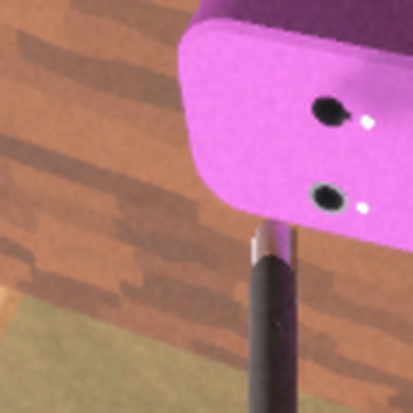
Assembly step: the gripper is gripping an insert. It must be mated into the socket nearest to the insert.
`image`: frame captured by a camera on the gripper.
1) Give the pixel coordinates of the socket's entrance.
(329, 112)

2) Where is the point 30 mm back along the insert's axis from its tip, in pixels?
(273, 390)

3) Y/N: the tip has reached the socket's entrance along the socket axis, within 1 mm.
no

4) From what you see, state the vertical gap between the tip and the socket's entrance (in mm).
28.8 mm

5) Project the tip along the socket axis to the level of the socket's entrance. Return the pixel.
(330, 99)

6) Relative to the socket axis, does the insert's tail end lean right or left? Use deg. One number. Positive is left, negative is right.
-17

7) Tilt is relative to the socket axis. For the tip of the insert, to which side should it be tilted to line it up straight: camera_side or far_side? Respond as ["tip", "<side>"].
["tip", "camera_side"]

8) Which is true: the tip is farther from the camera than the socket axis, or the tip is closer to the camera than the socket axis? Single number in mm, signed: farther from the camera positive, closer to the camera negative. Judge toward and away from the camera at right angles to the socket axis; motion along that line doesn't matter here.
-2.5

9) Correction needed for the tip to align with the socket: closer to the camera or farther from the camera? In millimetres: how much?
farther, 2.5 mm
